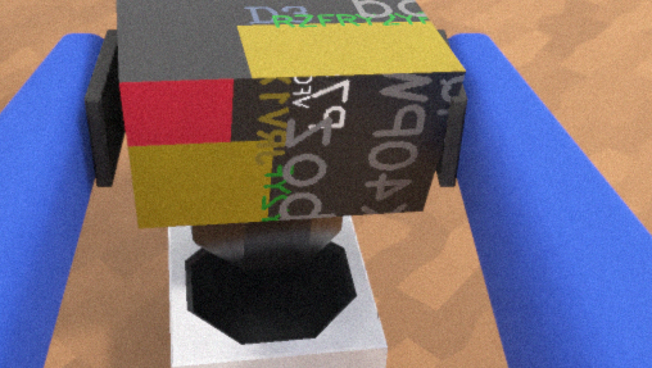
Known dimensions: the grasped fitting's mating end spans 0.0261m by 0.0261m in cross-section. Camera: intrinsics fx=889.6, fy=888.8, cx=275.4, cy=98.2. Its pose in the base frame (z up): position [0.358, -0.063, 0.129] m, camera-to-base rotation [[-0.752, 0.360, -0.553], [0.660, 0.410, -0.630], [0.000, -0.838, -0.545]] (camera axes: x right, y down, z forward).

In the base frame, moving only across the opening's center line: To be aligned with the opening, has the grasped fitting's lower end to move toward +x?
yes
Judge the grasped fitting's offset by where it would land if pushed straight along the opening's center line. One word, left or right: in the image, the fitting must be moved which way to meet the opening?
right
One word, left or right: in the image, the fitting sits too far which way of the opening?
left
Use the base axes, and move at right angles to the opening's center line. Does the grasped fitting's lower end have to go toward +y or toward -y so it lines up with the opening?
+y
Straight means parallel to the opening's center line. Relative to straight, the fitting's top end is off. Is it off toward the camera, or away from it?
away
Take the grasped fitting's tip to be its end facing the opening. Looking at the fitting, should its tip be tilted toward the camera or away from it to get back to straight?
away
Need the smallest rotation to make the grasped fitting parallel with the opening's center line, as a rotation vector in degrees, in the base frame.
[0, 4, 0]
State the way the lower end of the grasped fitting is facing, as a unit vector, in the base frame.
[0.07, -0.01, -1.00]
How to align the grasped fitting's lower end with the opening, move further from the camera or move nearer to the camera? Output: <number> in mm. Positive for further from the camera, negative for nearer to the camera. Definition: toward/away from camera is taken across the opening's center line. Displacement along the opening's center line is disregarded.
-6.7
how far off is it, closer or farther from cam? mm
farther, 6.7 mm
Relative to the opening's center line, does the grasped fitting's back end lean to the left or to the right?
right
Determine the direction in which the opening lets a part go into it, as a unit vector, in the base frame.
[0.00, 0.00, -1.00]
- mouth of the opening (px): [268, 277]
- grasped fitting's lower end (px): [262, 221]
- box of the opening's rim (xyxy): [190, 225, 349, 338]
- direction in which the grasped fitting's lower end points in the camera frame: [-0.06, 0.86, 0.51]
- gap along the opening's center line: 7.3 mm
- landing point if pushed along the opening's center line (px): [263, 251]
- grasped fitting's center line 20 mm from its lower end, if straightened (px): [261, 129]
